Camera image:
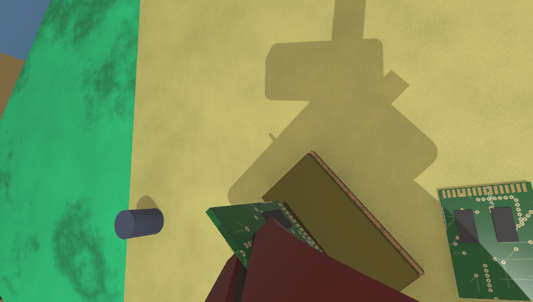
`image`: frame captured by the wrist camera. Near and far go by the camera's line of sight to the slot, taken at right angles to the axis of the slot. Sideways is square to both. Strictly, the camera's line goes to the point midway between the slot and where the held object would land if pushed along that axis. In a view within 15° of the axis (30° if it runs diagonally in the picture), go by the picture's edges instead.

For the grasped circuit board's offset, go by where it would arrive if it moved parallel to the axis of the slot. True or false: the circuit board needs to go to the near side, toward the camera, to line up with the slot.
False

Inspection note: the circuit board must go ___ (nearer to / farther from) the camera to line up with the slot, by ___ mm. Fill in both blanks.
Farther from, 15.0 mm
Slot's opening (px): (303, 228)
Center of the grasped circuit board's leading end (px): (307, 237)
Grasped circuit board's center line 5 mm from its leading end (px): (304, 239)
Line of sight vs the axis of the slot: 19.2°
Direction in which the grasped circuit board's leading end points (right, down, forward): [0.39, 0.12, 0.91]
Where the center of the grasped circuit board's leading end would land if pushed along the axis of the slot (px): (333, 225)
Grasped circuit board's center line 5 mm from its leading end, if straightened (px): (303, 239)
